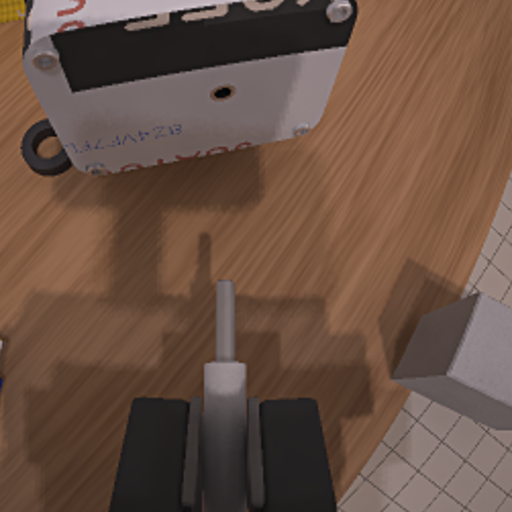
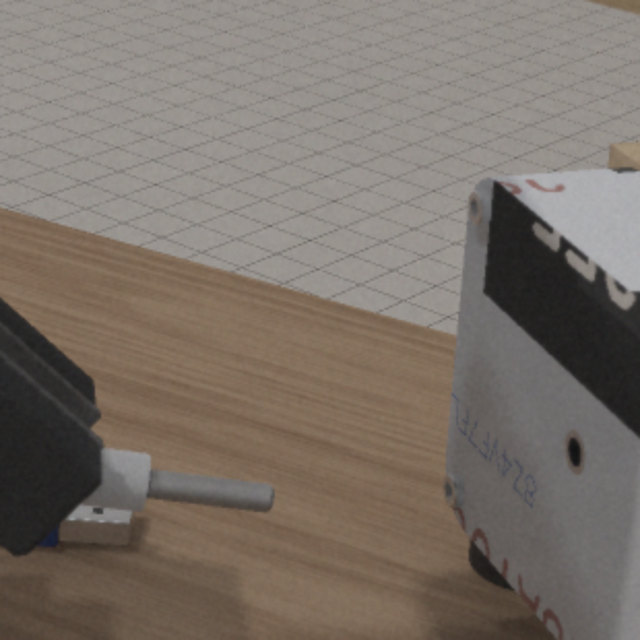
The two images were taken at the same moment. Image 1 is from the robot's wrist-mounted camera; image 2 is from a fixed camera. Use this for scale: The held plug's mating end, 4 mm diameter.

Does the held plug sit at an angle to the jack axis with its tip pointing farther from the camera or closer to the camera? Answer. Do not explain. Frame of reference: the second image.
closer
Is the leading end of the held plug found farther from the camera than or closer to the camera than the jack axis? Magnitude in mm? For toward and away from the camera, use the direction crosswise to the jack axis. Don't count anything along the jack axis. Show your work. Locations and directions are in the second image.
The second image: tip at (272, 499), jack at (575, 452)
The first image: tip at (225, 281), jack at (222, 93)
Let g be the gap along the axis, d the offset away from the second image's camera, and s the offset downward in the second image
s ≈ 1.2 mm
In the second image it looks 42.7 mm out along the axis: 0.9 g + 0.44 d = 42.7
In the first image it looks -10.3 mm across the axis (right is positive): -0.95 d + 0.32 s = -10.3
Solving: g = 41.9 mm, d = 11.2 mm
So: farther, 11.2 mm
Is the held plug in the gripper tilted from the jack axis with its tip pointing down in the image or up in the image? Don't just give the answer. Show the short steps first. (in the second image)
Tip at (272, 499)
20 mm back along its center line: (130, 481)
If it were straight, that would be at (134, 516)
The difference has a component of 35.4 px up in the image
At about 7.41 px/mm, that's 35.4 / 7.41 = 4.8 mm
Its back end leans asin(4.8 / 20) = 14° that way, so its tip points down in the image
So: down
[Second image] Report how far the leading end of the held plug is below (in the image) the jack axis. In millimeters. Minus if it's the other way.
1.2
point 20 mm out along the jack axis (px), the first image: (244, 166)
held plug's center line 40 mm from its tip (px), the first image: (224, 474)
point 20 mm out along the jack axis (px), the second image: (446, 468)
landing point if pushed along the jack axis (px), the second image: (542, 464)
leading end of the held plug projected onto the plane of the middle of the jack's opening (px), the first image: (185, 115)
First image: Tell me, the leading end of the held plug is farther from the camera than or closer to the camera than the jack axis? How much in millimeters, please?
farther, 5.4 mm
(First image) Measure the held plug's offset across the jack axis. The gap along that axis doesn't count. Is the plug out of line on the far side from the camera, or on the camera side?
On the far side from the camera, 5.4 mm.
